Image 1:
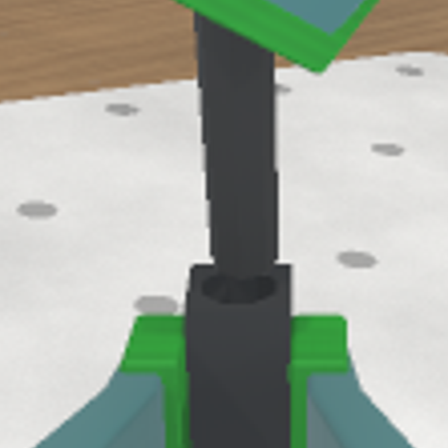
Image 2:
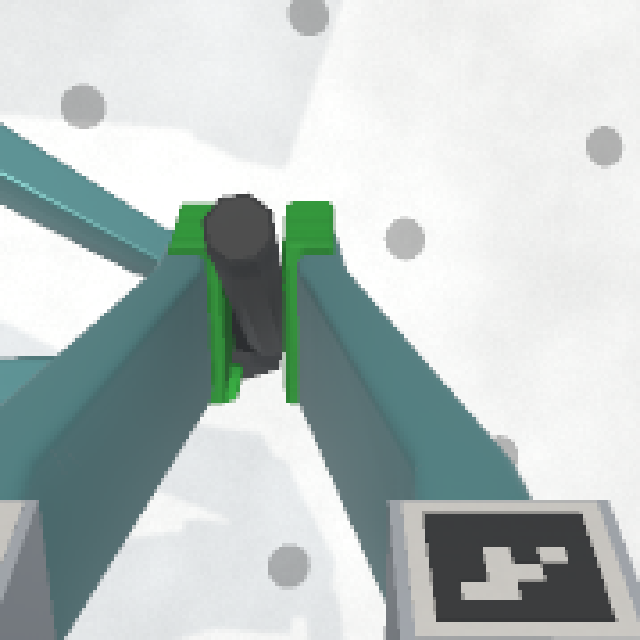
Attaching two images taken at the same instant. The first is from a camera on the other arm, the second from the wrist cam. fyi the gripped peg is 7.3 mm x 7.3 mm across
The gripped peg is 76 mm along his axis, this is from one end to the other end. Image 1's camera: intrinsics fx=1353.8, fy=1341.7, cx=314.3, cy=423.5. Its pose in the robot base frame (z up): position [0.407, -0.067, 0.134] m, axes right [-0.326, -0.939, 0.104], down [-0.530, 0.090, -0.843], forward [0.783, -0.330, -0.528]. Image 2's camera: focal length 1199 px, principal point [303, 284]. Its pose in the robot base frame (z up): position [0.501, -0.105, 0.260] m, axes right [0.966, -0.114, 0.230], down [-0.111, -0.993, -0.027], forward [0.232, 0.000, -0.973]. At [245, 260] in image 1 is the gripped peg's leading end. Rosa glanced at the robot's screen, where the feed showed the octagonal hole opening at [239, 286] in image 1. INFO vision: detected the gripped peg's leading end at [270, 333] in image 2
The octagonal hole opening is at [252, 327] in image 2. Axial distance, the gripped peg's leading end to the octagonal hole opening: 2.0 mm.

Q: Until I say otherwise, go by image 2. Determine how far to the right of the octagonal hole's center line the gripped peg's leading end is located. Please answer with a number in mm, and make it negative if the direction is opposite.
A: 2.7
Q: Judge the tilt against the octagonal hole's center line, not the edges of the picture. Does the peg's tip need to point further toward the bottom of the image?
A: No
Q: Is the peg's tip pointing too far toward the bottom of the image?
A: Yes
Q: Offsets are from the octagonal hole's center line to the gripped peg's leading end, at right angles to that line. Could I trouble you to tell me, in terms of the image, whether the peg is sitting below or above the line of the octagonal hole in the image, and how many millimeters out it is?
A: Below, 1.2 mm
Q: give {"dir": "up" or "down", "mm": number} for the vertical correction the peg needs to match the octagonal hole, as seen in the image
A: {"dir": "up", "mm": 1.2}
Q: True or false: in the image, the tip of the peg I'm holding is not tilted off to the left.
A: True
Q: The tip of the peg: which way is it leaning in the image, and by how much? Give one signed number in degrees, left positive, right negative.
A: -15°
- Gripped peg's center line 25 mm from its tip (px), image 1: [236, 72]
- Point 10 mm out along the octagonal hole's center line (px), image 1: [236, 205]
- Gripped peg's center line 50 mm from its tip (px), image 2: [253, 276]
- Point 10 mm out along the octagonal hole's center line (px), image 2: [264, 321]
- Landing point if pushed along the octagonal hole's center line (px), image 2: [268, 334]
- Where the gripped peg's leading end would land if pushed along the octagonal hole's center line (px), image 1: [245, 275]
